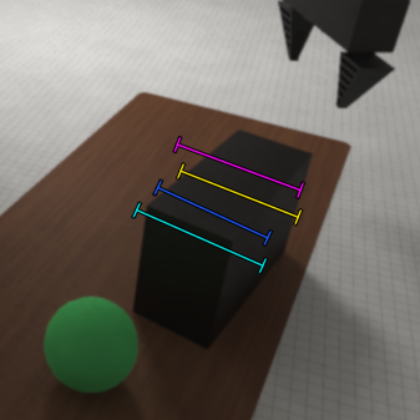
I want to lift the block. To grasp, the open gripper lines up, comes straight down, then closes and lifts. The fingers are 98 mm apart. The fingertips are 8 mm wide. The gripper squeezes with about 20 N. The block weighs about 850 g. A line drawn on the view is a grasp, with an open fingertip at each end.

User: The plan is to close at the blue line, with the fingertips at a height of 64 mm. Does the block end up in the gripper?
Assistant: Yes
